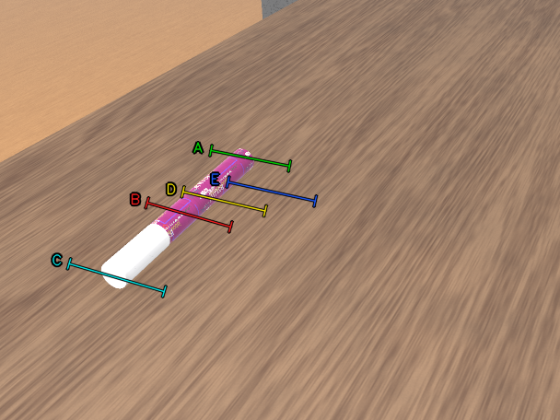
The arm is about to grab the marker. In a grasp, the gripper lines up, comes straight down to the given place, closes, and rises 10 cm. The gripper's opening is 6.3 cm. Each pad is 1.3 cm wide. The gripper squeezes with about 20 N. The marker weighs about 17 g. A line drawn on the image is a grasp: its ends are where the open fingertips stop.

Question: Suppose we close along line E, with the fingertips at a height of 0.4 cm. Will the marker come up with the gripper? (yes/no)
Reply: no
